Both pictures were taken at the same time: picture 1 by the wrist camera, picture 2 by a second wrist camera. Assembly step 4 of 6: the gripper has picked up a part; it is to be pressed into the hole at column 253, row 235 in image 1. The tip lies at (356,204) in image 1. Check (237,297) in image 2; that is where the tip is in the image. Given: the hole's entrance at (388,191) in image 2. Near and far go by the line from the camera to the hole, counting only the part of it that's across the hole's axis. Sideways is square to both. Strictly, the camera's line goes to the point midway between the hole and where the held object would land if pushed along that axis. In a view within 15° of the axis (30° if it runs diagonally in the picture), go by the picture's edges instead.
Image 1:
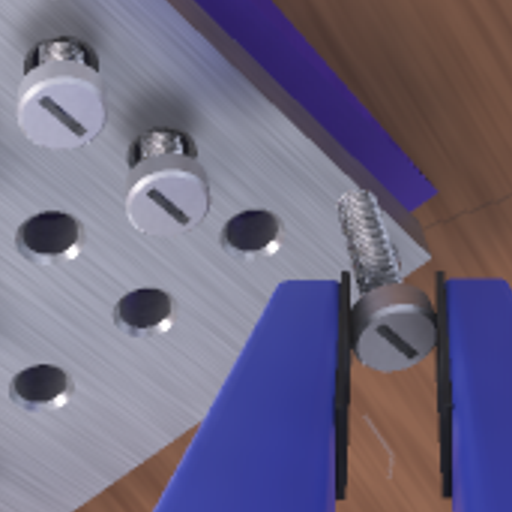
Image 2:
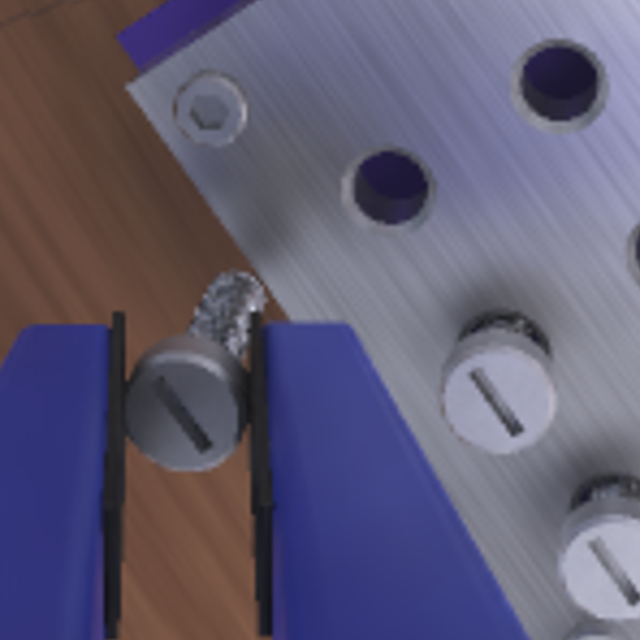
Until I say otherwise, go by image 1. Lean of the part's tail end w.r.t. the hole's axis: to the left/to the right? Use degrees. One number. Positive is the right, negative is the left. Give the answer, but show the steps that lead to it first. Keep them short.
Tip at (356,204)
20 mm back along its center line: (391,321)
If it were straight, that would be at (391,321)
The difference has a component of 0.0 px to the left
At about 9.29 px/mm, that's 0.0 / 9.29 = 0.0 mm
Its tail end leans asin(0.0 / 20) = 0° that way
Answer: 0

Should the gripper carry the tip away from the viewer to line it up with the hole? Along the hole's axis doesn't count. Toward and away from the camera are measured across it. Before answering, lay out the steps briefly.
Image 1: tip at (356,204), hole at (253,235)
Image 2: tip at (237,297), hole at (388,191)
Let g be the gap along the axis, d the offset away from image 1's camera, and s the offset to the right in image 1
s ≈ 13.0 mm
In image 1 it looks -0.9 mm out along the axis: 0.65 g + 0.76 d - 0.04 s = -0.9
In image 2 it looks 12.5 mm out along the axis: 0.34 g - 0.85 d + 0.4 s = 12.5
Solving: g = 6.4 mm, d = -6.0 mm
Answer: Yes

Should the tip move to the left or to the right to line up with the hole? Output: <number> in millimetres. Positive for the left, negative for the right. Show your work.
Tip at (356,204), hole at (253,235)
Gap along the axis ≈ 6.4 mm
Pushed straight in, it lands at (346,171)
Its miss has a component of 106.2 px to the right
Scale that way ≈ 8.17 px/mm
Offset = 106.2 / 8.17 = 13.0 mm
Answer: 13.0

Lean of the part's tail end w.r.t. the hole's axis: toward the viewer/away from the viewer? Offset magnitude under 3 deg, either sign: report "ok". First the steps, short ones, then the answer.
Tip at (356,204)
20 mm back along its center line: (391,321)
If it were straight, that would be at (391,321)
The difference has a component of 0.0 px toward the viewer
At about 6.74 px/mm, that's 0.0 / 6.74 = 0.0 mm
Its tail end leans asin(0.0 / 20) = 0° that way
Answer: ok

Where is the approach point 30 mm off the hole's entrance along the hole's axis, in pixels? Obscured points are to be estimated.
(289,417)

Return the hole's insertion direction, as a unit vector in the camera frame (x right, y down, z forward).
[-0.22, -0.50, 0.83]

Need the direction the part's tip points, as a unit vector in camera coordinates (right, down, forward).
[-0.22, -0.50, 0.83]

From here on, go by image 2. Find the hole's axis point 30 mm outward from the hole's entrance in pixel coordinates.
(342,329)

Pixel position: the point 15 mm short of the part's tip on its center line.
(202,370)

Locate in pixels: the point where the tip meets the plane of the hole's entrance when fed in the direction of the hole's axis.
(250,269)
